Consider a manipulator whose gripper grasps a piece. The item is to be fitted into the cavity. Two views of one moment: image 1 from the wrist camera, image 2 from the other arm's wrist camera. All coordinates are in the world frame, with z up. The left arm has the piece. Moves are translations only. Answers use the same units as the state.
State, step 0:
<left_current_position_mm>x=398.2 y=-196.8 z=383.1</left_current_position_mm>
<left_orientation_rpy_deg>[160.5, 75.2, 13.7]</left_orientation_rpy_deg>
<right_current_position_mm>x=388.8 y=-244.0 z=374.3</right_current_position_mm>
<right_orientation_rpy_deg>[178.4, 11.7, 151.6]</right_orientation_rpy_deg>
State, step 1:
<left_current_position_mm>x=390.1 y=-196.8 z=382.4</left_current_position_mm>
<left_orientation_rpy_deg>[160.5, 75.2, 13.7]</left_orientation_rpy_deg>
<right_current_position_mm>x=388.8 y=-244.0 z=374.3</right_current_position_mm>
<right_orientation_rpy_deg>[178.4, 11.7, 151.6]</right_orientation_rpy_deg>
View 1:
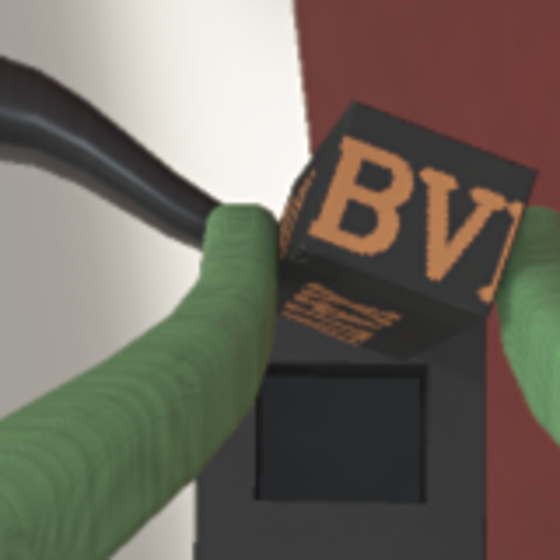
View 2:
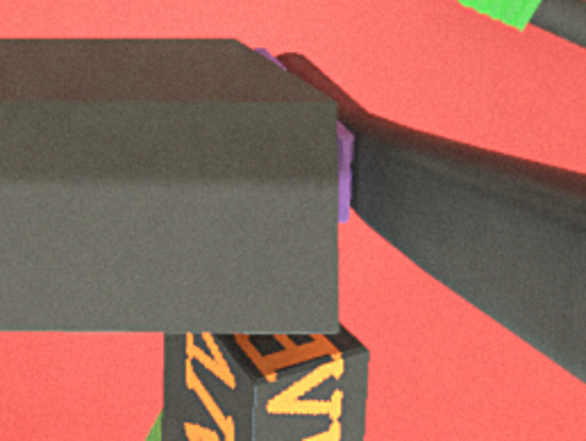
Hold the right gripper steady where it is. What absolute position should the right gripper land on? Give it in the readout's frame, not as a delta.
x=388.8 y=-244.0 z=374.3
